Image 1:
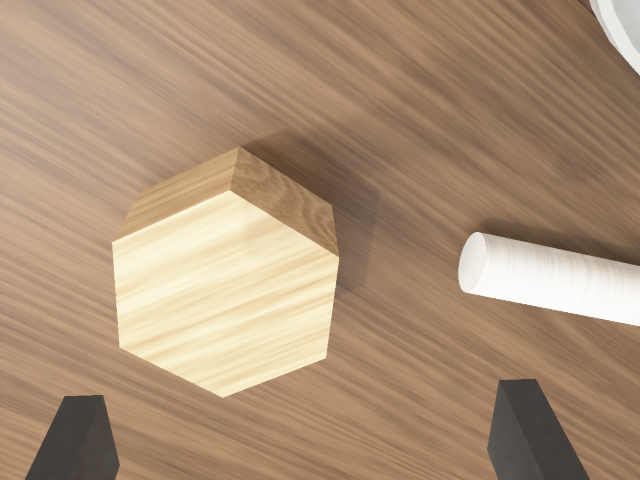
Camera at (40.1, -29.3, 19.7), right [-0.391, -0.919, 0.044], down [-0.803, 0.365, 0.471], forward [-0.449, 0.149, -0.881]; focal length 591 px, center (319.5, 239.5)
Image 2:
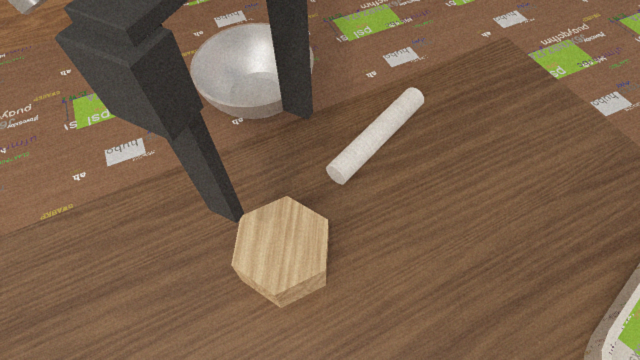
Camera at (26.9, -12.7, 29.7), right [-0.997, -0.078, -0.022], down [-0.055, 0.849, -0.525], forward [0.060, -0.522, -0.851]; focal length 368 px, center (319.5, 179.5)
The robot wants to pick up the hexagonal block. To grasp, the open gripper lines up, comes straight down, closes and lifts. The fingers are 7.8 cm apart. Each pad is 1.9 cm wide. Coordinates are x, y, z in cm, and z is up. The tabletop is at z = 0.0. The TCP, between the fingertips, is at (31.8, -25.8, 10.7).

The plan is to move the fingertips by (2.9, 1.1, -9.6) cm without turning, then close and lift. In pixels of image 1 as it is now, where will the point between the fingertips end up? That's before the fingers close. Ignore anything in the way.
(234, 158)

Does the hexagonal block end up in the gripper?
No
